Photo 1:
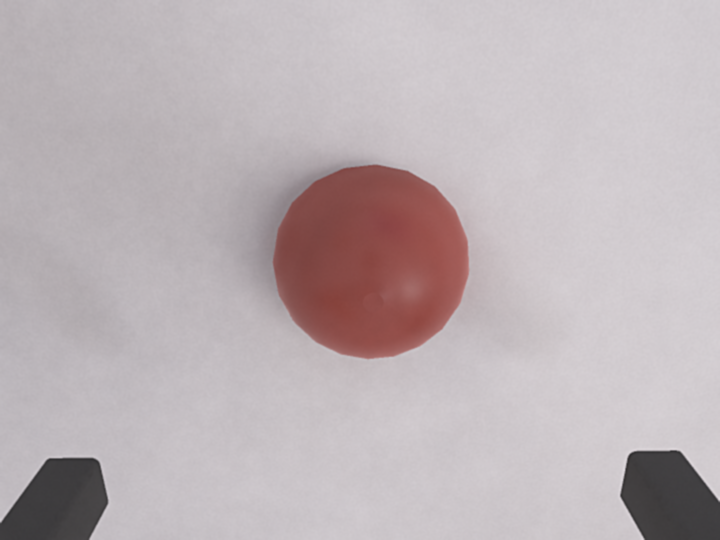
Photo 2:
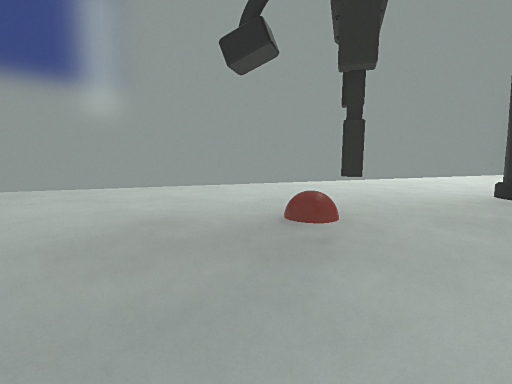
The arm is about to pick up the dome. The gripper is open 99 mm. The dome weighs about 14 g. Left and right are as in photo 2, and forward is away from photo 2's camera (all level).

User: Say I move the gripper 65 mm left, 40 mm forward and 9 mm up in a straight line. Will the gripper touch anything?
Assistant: No
